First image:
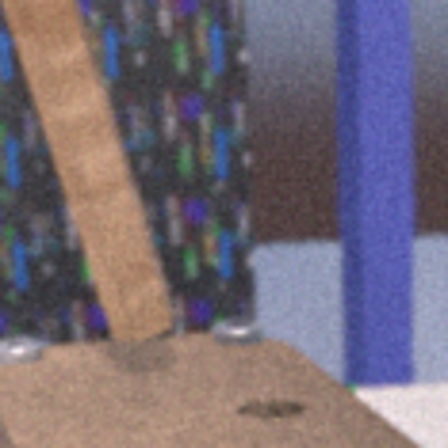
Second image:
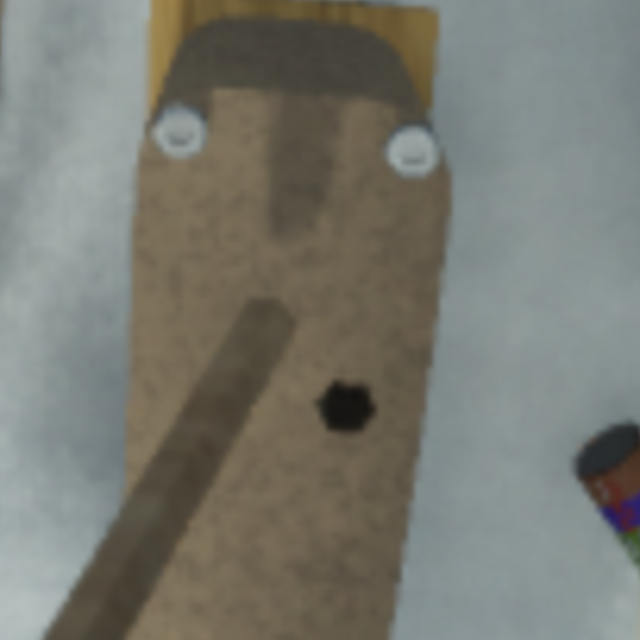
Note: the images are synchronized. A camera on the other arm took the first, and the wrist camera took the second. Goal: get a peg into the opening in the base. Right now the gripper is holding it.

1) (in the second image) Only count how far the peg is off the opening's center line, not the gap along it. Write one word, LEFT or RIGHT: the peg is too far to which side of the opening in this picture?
LEFT

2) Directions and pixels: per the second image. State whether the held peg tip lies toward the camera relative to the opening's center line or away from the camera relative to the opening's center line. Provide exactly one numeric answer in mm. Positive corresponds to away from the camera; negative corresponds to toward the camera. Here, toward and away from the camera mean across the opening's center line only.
-14.9

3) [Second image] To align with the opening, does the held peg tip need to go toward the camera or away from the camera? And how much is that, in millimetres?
Away, 14.9 mm

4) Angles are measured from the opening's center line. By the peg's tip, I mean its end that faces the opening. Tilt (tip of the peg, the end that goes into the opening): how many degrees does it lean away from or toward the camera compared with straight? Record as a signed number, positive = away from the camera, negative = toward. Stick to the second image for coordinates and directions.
-9°

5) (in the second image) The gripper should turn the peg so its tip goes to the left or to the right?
So the tip goes to the left.

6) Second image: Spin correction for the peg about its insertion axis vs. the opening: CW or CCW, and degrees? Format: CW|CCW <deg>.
CW 12

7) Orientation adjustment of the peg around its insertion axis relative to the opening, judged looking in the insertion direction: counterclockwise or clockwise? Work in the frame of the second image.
clockwise
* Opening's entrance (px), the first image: (272, 409)
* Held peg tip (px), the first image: (144, 326)
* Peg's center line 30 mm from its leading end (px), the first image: (65, 78)
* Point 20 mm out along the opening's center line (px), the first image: (266, 227)
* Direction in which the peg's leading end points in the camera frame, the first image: [0.22, 0.81, 0.54]
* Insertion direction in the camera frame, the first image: [0.02, 0.95, 0.31]
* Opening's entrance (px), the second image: (346, 408)
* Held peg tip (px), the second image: (269, 321)
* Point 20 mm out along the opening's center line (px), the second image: (352, 479)
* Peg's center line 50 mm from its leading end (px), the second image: (116, 585)
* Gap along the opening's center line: 7.4 mm
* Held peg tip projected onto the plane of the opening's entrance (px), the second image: (269, 300)
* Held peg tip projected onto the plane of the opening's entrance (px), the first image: (148, 389)

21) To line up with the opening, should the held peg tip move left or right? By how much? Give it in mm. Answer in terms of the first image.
Right, 13.6 mm

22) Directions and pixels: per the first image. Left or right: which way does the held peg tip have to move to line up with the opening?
Right

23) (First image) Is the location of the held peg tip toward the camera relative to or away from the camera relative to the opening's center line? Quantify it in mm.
Away, 11.0 mm

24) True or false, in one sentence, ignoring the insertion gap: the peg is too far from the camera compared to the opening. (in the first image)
True, it is too far from the camera.

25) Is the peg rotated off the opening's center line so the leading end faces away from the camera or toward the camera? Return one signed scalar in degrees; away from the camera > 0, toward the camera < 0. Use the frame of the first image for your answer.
14

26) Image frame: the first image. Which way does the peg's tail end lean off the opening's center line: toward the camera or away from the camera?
Toward
